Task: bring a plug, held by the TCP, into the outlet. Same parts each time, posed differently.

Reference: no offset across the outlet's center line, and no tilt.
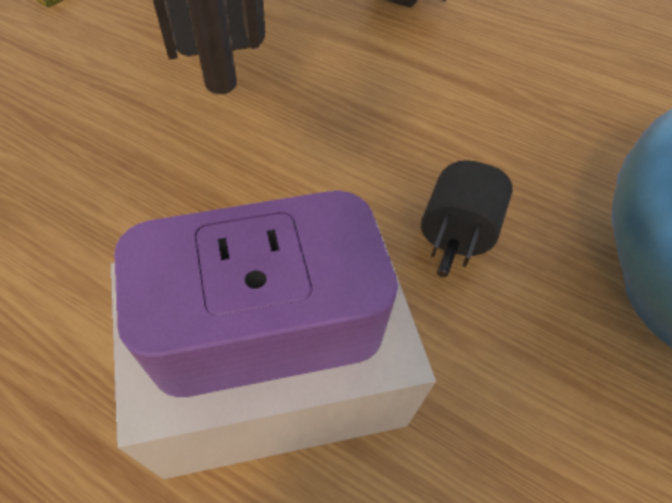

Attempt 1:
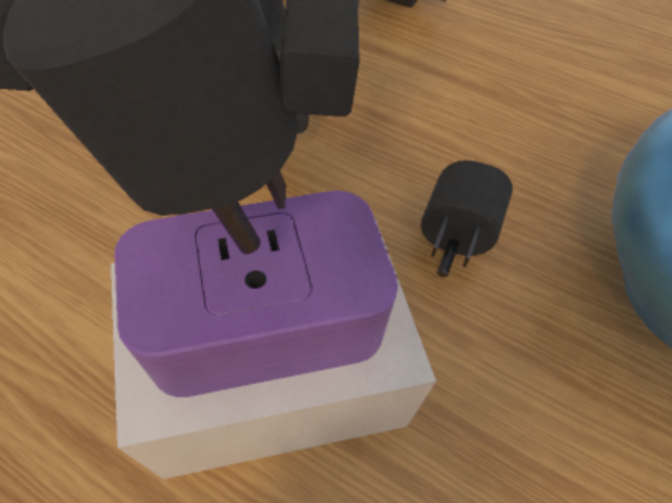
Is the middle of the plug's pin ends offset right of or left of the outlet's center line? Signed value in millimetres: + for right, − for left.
2
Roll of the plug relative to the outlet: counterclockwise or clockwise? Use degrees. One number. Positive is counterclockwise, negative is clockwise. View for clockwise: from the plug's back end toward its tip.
-14
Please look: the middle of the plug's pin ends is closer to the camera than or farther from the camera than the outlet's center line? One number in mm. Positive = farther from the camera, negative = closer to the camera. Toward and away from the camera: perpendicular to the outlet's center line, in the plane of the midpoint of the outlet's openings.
-5
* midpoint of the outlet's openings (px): (251, 260)
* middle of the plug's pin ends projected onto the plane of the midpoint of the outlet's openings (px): (261, 275)
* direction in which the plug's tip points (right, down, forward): [0.28, 0.39, 0.88]

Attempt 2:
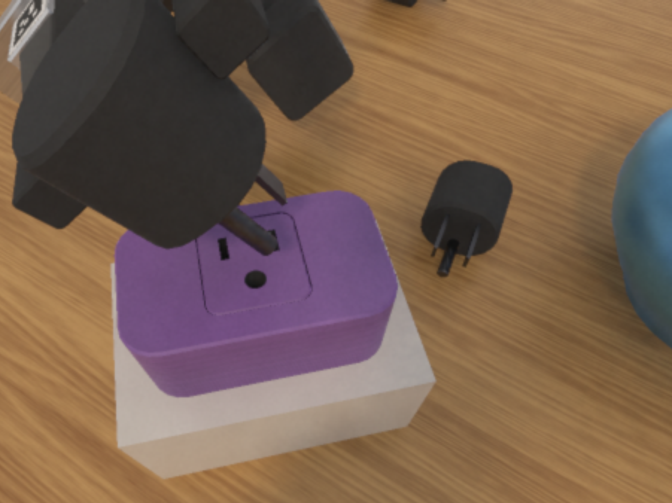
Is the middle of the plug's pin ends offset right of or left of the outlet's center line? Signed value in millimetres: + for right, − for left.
4
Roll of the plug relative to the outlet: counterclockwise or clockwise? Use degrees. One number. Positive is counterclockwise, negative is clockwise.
0
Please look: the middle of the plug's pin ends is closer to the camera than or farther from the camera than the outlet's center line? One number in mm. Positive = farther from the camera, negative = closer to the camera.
-1
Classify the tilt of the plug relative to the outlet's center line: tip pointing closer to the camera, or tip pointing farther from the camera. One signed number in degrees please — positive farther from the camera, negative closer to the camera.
0
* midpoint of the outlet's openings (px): (251, 260)
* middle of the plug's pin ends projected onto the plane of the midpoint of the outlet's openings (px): (269, 262)
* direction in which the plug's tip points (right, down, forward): [0.56, 0.28, 0.78]

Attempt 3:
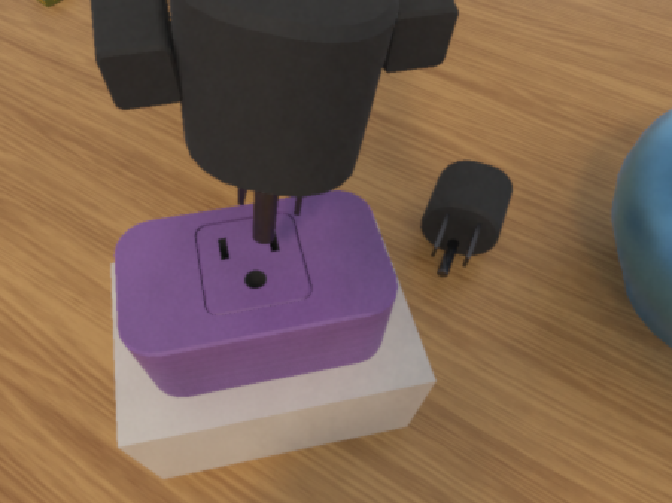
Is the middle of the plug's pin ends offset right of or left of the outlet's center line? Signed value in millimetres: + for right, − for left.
5
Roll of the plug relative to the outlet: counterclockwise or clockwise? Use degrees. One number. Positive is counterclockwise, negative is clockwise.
-19
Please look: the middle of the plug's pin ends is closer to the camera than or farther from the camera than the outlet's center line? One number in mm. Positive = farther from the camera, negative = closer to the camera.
0
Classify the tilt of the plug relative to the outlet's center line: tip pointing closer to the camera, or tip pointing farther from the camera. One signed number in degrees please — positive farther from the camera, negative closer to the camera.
-1
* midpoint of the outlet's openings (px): (251, 260)
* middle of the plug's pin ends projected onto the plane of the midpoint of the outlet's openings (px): (271, 256)
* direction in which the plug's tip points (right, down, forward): [-0.14, 0.46, 0.87]

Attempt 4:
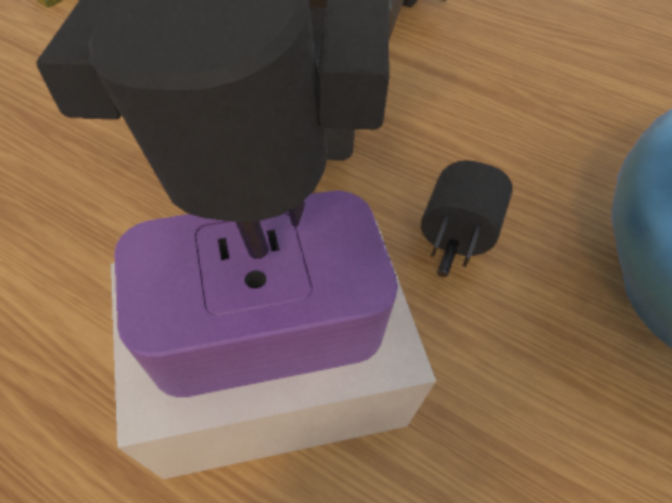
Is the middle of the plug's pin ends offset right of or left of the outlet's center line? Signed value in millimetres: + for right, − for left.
5
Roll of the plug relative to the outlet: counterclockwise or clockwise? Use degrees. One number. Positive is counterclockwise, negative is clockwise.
-27
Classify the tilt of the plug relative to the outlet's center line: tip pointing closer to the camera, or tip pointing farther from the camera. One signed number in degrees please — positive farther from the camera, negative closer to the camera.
0
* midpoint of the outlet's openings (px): (251, 260)
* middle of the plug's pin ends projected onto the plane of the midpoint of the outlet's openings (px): (270, 259)
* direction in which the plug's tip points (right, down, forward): [0.14, 0.41, 0.90]
